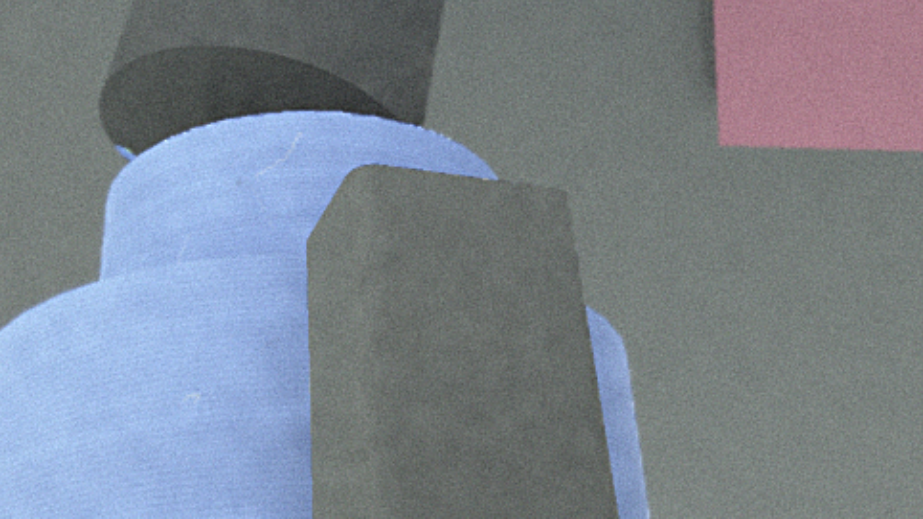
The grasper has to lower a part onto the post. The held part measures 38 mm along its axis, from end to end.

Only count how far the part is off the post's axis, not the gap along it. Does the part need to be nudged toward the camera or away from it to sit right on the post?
Toward it
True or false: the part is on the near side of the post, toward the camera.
False
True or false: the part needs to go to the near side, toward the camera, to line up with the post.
True
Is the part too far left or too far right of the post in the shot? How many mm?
Right, 4.5 mm
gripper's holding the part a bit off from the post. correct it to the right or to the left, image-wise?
to the left
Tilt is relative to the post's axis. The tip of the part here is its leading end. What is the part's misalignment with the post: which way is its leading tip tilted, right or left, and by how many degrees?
Left, 11.8 degrees
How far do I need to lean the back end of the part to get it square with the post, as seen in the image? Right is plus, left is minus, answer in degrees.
-11.8°
